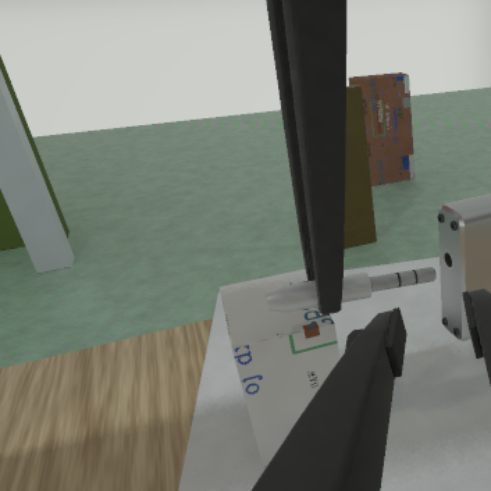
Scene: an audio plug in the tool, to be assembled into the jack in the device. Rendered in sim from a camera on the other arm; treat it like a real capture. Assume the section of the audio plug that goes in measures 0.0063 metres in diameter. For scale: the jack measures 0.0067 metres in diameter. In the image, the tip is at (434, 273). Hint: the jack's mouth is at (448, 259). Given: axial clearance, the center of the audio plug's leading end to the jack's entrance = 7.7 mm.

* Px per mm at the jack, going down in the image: 2.3
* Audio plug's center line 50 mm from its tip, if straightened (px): (324, 305)

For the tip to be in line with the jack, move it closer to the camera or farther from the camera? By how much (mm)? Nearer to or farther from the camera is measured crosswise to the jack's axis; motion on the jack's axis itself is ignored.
Closer, 1.5 mm
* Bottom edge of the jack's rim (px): (450, 267)
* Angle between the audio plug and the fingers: 90.0°
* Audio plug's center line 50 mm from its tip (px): (319, 293)

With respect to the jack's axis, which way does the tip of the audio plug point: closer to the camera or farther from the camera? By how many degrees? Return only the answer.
Closer, 3.5°

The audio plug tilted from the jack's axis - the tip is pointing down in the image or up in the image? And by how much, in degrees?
Down, 6.1°

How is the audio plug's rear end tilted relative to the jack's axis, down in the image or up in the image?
Up
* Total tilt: 7.0°
